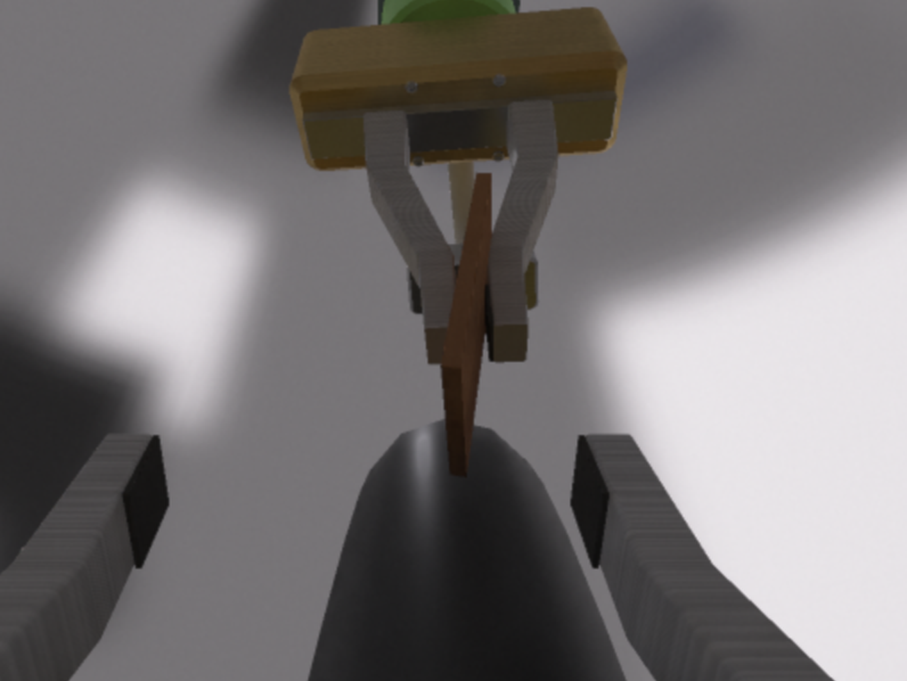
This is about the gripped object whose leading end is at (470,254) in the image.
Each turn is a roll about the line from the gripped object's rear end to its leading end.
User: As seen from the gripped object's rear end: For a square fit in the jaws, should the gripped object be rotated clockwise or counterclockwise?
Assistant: clockwise
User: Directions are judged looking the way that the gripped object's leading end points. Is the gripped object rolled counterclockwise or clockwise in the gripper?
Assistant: counterclockwise
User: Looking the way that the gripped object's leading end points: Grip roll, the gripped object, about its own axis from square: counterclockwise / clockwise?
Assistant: counterclockwise
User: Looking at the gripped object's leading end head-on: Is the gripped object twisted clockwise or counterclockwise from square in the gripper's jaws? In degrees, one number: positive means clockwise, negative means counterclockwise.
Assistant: +11
